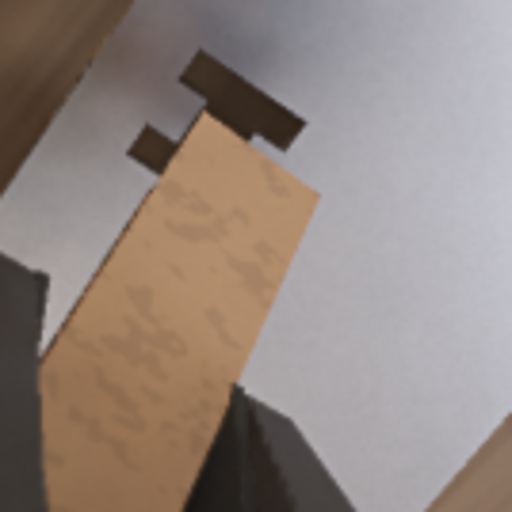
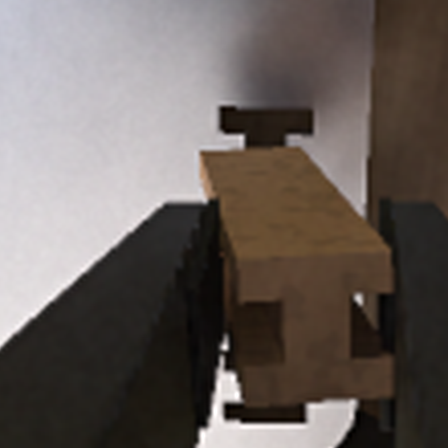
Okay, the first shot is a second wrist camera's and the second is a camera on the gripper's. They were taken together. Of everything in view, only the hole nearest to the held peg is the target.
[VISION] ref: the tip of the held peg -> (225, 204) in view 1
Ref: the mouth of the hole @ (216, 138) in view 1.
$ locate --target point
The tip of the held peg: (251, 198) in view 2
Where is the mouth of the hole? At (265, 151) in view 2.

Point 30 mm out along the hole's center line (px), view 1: (225, 243)
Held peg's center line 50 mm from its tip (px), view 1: (65, 495)
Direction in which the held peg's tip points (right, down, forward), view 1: [0.22, -0.54, 0.81]
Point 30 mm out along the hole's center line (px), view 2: (250, 240)
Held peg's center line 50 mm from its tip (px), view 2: (300, 296)
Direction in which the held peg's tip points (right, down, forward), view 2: [-0.21, -0.27, 0.94]
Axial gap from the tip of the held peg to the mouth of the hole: 18 mm
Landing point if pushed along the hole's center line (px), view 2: (260, 149)
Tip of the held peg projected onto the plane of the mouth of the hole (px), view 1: (219, 145)
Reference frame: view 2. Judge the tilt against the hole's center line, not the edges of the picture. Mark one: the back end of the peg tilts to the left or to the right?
right
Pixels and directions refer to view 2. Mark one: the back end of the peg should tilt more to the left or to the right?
left
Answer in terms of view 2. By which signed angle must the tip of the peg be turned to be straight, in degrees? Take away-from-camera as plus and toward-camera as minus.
-14°
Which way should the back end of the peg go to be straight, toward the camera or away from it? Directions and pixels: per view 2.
Away from the camera, by 14°.
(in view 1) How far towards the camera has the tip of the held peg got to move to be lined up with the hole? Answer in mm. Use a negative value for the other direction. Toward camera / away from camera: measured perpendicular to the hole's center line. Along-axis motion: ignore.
1
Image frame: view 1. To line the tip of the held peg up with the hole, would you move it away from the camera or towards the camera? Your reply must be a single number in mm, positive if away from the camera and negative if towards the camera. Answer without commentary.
-1
